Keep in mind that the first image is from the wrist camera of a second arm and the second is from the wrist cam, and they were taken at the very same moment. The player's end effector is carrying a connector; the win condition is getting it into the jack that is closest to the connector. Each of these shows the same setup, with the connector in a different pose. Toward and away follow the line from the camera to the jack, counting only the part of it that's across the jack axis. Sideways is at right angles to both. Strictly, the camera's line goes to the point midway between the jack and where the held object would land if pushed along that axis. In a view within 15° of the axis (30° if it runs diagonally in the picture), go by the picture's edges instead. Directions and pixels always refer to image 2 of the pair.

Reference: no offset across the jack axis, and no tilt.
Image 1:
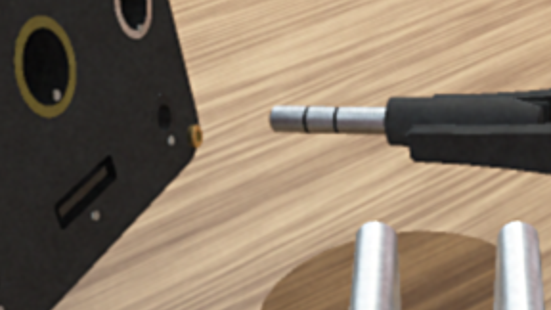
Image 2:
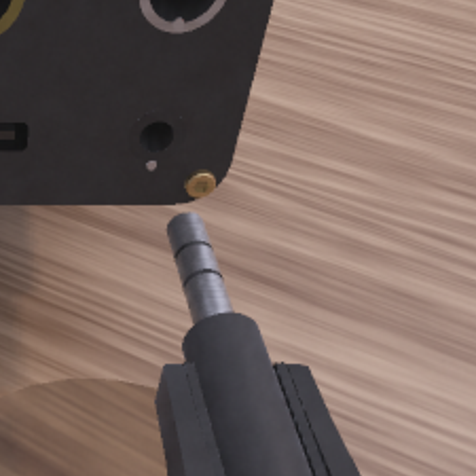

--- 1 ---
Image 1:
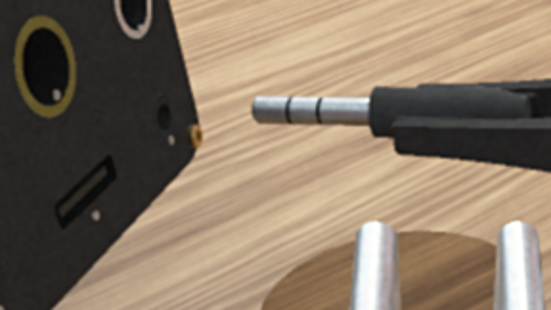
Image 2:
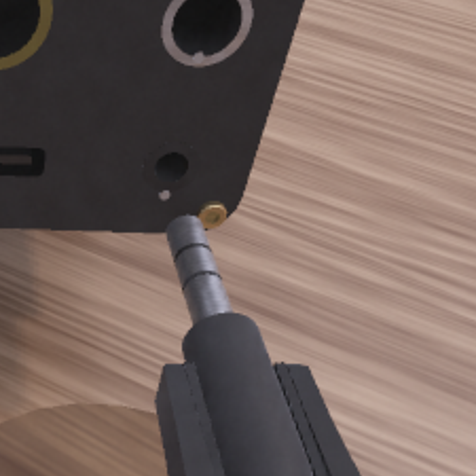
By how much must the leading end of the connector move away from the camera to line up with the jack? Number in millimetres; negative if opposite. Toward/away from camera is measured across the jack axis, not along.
5.2
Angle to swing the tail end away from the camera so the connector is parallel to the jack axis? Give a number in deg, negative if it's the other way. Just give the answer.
0
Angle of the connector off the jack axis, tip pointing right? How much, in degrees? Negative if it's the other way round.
0
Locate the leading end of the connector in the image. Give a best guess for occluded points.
[183, 227]
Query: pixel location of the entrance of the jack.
[171, 167]

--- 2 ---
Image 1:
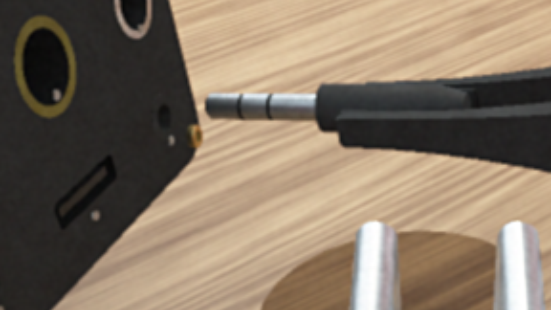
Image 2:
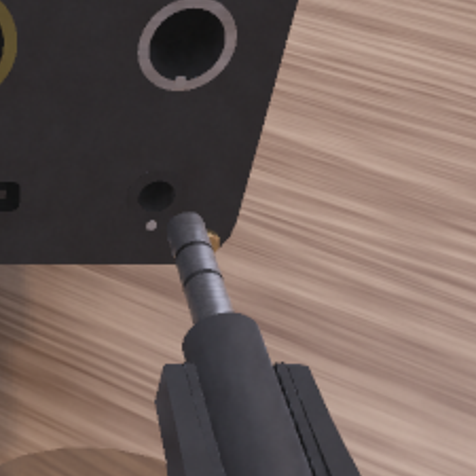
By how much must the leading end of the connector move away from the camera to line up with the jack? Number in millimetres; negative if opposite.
0.8
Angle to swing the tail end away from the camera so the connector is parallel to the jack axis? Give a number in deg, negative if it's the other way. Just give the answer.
0
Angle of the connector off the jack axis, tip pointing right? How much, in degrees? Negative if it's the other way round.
0
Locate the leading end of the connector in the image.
[184, 224]
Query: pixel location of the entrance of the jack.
[156, 196]
